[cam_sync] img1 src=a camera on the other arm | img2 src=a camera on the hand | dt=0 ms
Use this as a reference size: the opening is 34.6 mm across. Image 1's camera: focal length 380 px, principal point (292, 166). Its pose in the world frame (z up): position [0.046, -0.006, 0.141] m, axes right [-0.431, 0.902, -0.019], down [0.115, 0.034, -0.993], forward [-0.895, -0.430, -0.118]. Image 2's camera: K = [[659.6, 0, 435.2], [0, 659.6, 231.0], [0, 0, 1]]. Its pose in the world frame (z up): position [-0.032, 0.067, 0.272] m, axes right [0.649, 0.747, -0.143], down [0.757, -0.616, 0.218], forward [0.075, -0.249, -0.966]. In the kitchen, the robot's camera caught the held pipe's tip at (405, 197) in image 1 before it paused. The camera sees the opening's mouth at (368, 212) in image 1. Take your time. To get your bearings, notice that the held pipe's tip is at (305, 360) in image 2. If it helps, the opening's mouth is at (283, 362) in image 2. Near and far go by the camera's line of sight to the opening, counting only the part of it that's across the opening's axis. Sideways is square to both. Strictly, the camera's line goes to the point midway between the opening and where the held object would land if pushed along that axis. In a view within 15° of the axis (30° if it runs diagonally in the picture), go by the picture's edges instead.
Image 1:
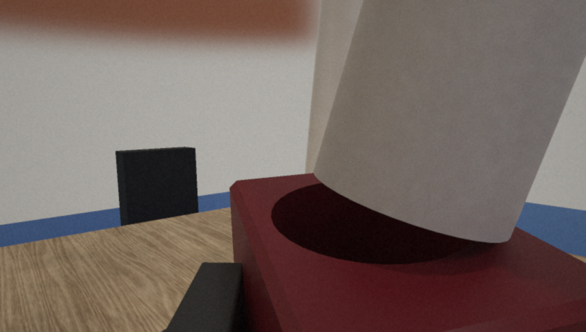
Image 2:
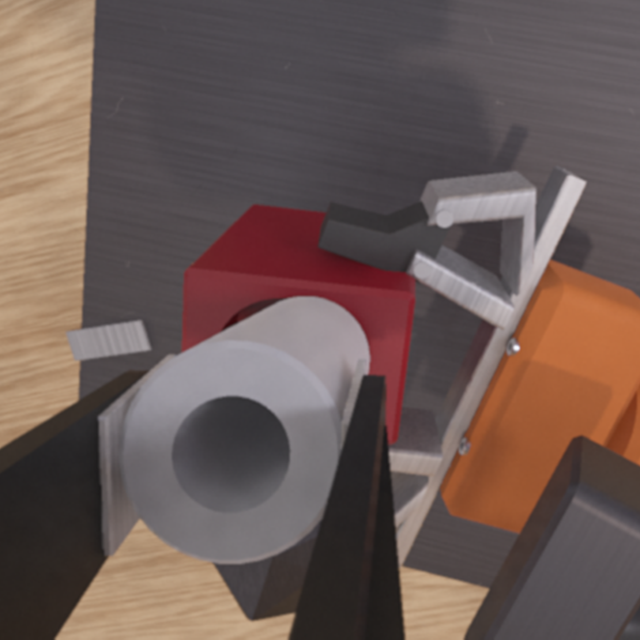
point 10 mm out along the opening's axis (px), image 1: (371, 158)
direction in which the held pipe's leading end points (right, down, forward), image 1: [-0.27, 0.94, 0.19]
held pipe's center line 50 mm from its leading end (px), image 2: (261, 416)
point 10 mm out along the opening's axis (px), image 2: (275, 381)
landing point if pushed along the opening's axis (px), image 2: (308, 351)
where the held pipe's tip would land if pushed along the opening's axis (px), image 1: (403, 223)
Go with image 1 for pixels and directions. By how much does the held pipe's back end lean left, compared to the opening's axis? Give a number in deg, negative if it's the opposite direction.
-13.9
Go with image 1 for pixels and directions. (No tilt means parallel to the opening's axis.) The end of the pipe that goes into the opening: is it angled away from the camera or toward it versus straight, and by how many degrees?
Toward the camera, 9.2°
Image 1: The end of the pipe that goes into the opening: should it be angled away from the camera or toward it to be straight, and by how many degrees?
Away from the camera, 9.2°
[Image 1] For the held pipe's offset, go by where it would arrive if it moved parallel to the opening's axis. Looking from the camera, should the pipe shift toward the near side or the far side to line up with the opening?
Far side
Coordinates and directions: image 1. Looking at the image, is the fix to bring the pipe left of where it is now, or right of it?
The fix is to bring it left.
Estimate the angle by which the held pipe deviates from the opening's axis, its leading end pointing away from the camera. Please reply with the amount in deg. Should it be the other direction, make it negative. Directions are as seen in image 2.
15.9
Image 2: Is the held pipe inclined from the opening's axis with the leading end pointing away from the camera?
yes
